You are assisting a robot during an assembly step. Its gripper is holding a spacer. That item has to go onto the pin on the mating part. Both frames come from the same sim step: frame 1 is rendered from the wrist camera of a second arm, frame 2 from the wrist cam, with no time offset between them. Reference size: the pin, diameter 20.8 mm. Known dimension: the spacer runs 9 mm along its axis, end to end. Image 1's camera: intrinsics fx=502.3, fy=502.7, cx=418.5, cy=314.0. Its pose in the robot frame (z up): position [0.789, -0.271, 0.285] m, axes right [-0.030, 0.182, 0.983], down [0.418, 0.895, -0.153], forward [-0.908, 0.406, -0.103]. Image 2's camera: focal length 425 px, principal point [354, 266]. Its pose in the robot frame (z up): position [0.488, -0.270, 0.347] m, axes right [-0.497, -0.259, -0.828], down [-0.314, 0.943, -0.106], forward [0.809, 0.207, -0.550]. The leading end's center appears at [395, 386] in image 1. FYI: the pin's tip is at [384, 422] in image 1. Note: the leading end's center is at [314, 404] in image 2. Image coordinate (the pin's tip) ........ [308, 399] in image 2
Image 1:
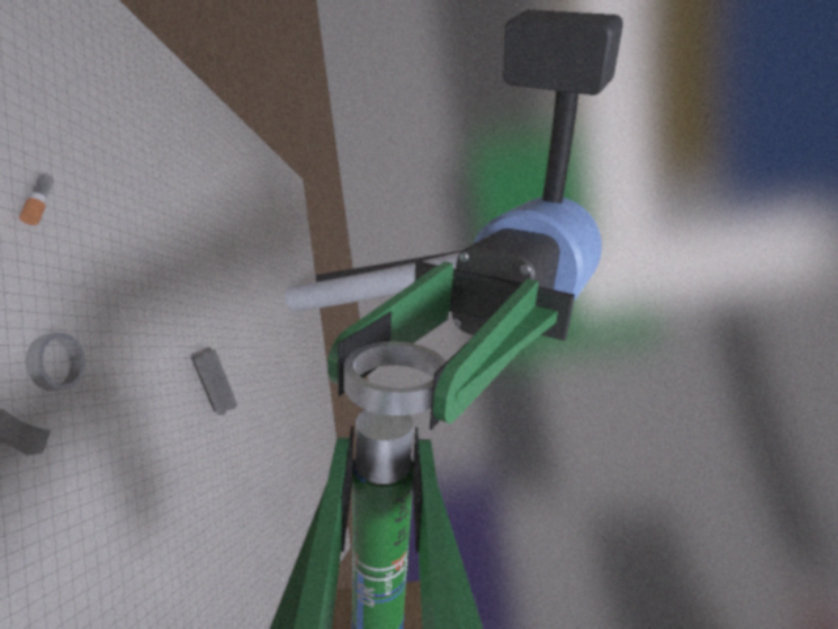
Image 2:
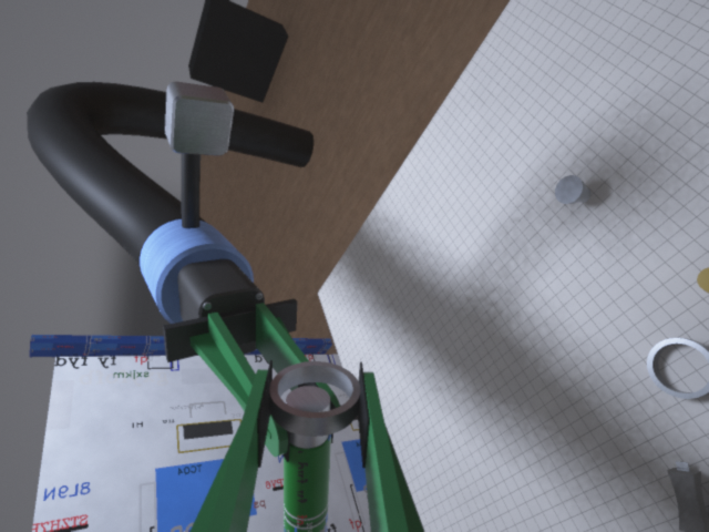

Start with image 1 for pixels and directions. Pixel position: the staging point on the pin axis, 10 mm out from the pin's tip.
[385, 399]
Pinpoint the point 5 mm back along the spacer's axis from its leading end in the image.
[396, 374]
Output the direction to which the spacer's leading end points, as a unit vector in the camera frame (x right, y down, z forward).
[-0.06, 0.92, 0.39]
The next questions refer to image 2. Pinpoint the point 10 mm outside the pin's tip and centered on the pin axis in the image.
[308, 381]
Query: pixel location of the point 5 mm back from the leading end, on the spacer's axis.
[315, 395]
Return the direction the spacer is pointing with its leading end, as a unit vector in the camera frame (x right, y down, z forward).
[-0.07, 0.93, 0.36]
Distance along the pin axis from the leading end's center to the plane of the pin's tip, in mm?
7.0 mm
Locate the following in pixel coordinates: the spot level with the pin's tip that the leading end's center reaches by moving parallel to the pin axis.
[314, 417]
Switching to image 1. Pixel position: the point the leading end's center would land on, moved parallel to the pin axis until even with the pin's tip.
[395, 401]
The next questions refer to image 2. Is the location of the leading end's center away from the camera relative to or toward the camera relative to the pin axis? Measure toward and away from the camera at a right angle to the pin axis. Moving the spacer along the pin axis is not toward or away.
Toward
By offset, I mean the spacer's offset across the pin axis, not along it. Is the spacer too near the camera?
Yes
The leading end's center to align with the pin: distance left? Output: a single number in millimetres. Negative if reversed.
+3.0
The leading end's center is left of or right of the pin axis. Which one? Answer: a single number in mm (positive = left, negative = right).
-3.0
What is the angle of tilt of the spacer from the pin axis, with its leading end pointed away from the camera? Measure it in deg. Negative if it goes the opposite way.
+1
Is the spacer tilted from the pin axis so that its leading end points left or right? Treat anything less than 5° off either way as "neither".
neither
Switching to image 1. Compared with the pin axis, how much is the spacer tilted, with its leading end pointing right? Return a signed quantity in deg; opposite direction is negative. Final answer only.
0
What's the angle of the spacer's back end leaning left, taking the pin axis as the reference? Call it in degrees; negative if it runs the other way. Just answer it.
0
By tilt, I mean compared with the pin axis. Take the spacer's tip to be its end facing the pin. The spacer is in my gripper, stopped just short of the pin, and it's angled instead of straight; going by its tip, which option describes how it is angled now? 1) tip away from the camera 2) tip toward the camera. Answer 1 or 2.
2
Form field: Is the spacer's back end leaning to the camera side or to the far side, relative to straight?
The back end leans 2° to the far side.
